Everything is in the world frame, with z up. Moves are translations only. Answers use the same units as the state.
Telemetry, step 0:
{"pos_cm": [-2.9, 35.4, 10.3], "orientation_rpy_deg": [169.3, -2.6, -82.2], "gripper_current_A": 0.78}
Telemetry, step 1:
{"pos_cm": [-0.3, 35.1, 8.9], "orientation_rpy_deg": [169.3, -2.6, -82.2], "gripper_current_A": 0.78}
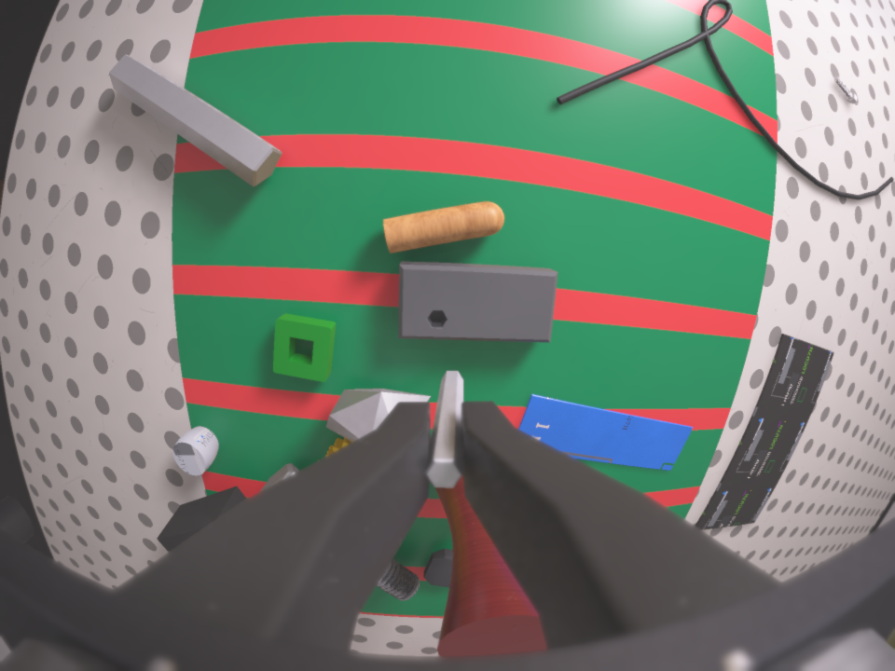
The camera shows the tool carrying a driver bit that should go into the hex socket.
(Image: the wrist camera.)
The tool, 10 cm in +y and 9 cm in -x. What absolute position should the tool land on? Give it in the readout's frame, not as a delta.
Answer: [-9.3, 45.1, 8.9]
